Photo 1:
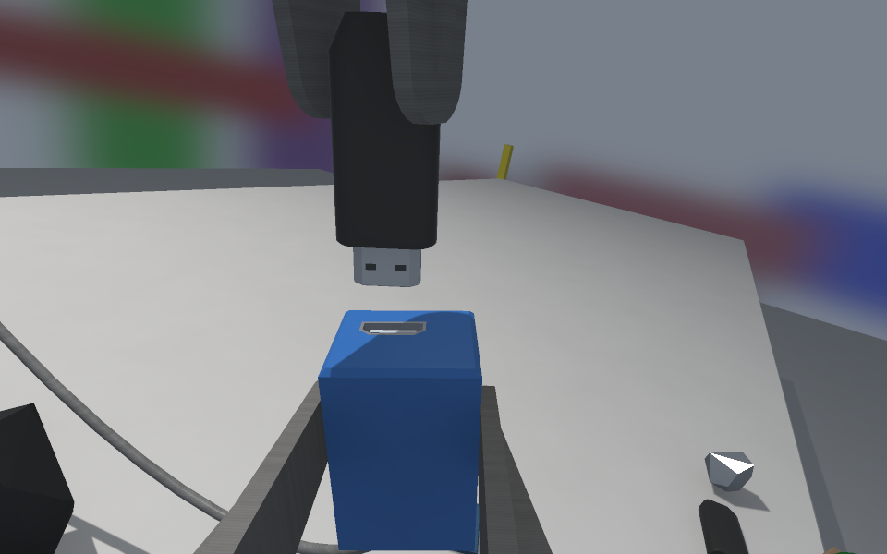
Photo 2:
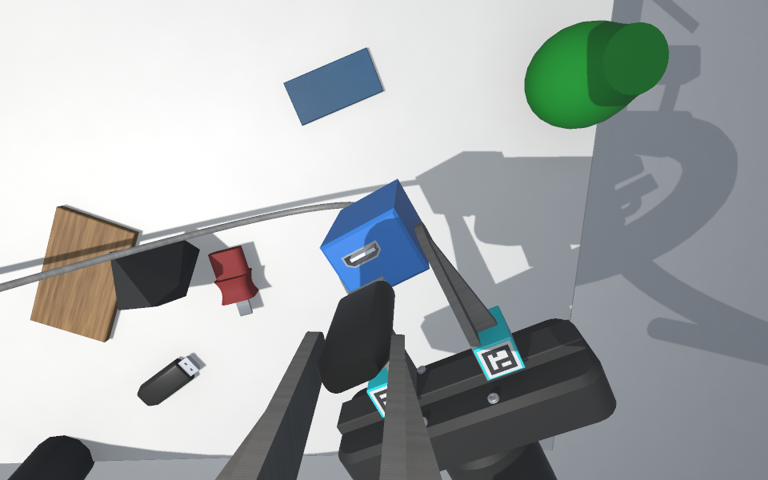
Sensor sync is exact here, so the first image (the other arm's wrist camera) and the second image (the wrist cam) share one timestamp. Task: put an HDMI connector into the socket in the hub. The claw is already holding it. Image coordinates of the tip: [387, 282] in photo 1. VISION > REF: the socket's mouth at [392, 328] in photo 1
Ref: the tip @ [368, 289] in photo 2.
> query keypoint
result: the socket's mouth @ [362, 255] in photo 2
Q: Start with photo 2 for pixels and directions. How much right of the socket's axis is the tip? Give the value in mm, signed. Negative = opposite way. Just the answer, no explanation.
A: 5.3
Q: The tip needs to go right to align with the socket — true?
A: no
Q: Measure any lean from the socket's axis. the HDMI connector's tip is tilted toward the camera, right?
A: no
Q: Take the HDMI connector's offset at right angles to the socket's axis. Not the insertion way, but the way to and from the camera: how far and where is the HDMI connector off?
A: 5.4 mm too far from the camera
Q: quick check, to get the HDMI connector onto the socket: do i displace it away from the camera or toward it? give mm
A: toward the camera, 5.4 mm
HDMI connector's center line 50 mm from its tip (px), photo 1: [385, 17]
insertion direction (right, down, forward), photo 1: [-0.01, 0.92, 0.39]
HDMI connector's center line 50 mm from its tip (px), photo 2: [350, 374]
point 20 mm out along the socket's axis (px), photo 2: [356, 278]
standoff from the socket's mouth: 15.3 mm
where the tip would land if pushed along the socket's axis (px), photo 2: [372, 270]
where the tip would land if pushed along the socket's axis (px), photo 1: [390, 344]
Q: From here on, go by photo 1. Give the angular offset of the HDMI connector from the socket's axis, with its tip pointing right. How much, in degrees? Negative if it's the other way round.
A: -2
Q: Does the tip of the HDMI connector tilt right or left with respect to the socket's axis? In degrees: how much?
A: left, 2°
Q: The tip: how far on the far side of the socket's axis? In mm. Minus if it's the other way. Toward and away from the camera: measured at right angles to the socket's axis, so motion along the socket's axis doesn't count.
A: -7.5
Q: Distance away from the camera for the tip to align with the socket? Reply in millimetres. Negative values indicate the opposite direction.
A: 7.5
